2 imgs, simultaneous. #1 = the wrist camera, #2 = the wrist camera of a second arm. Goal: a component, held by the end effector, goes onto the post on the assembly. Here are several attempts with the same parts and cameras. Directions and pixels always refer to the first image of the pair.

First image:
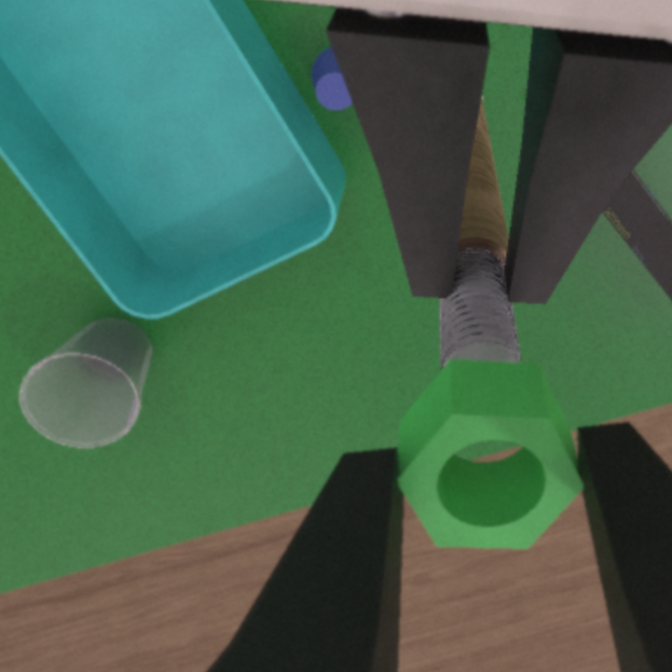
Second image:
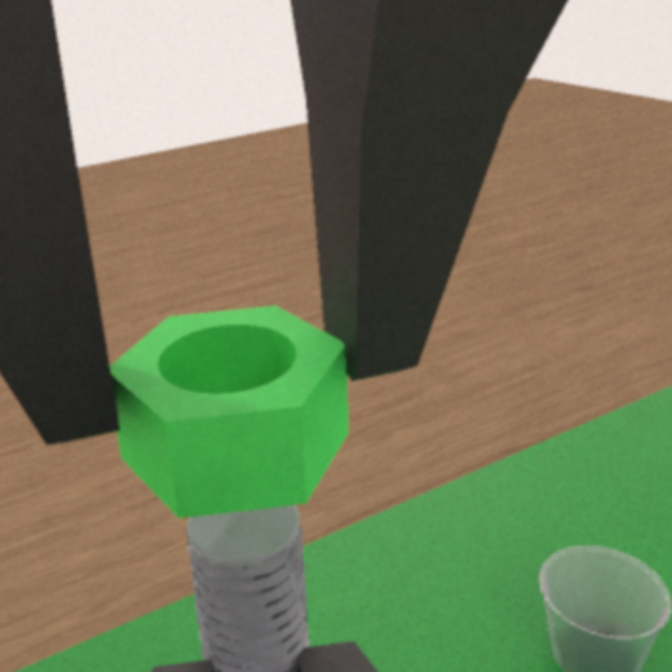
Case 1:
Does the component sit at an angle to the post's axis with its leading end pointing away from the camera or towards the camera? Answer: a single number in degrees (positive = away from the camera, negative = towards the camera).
0.0
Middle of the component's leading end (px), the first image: [486, 422]
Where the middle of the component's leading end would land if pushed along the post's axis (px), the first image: [482, 377]

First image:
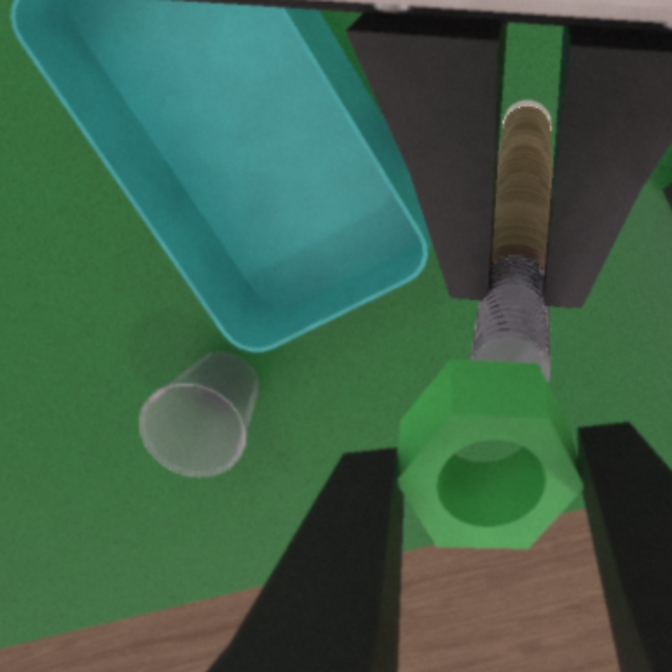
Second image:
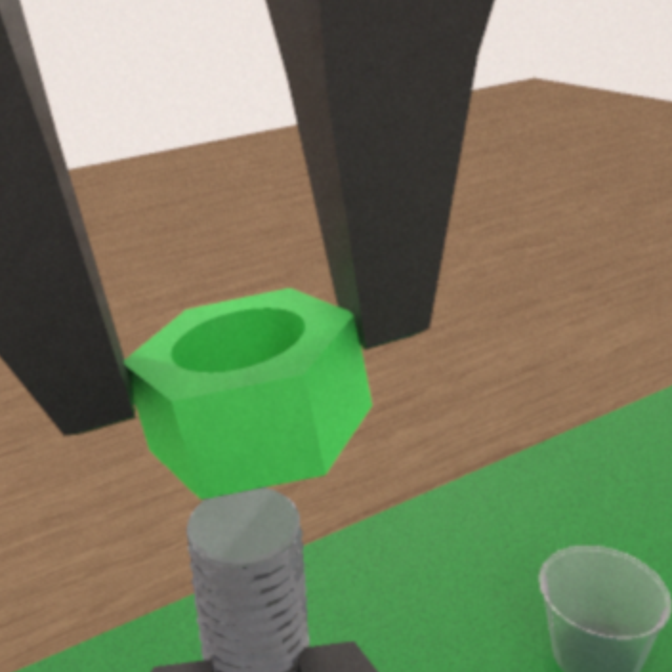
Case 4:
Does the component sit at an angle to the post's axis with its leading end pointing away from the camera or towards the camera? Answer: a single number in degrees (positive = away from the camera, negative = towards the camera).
-3.3
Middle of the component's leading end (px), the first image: [486, 422]
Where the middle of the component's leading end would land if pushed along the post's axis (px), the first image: [491, 375]

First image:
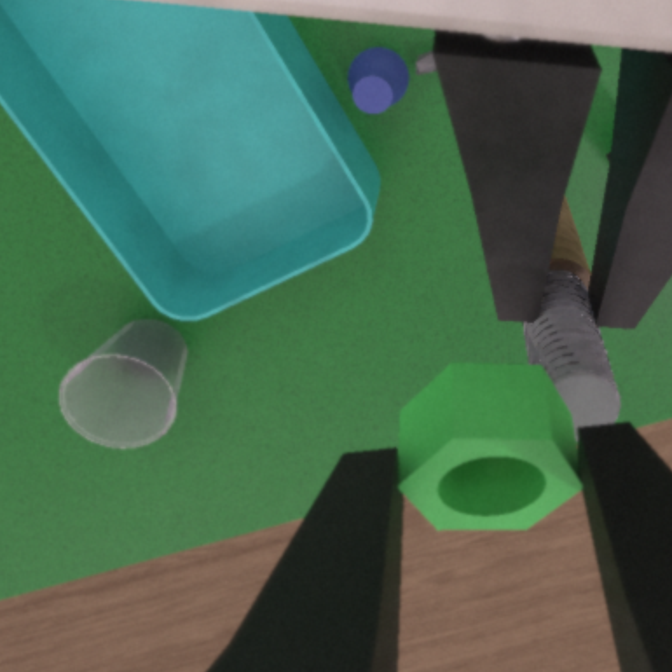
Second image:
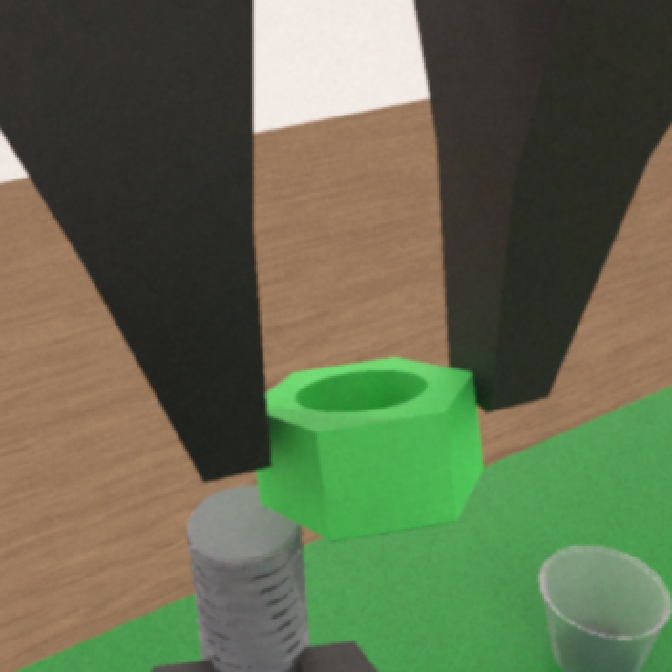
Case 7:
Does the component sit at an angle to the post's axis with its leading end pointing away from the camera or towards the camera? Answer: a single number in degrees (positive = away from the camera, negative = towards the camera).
-15.5
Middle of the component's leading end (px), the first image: [487, 410]
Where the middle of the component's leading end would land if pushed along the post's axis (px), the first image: [485, 390]
